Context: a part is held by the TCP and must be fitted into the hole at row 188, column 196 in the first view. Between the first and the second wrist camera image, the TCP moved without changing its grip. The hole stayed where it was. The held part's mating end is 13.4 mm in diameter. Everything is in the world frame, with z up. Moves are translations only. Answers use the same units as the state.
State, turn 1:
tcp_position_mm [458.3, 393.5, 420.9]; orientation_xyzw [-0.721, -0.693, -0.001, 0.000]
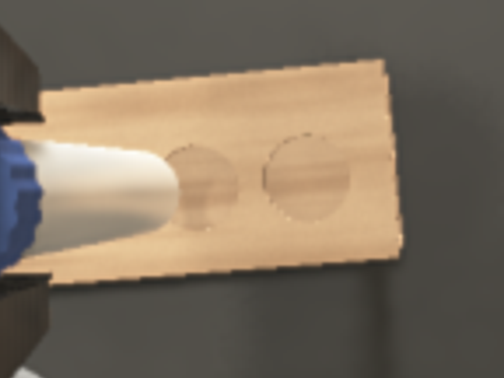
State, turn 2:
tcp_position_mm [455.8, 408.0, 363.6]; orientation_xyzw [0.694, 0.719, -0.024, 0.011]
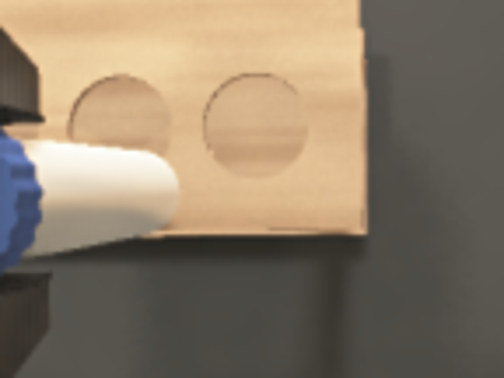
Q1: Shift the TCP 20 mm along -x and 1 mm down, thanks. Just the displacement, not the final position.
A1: [-20.0, 0.0, -1.0]
